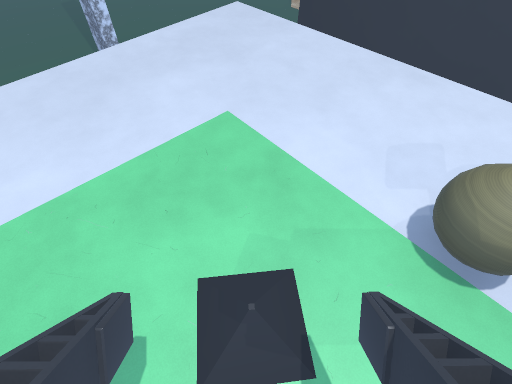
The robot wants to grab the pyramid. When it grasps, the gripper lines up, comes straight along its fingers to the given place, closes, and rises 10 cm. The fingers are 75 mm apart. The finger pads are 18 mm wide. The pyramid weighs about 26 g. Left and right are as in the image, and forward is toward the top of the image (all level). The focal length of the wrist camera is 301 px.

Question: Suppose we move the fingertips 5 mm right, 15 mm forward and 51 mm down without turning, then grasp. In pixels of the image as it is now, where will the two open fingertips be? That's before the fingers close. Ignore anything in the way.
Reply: (181, 317) and (333, 317)

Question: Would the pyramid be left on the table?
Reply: Yes.

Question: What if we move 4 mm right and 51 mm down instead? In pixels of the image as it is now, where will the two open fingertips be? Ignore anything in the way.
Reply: (175, 352) and (337, 351)

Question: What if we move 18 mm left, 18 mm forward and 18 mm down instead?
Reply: (112, 286) and (294, 285)

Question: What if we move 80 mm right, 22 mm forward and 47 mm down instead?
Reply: (333, 303) and (481, 303)
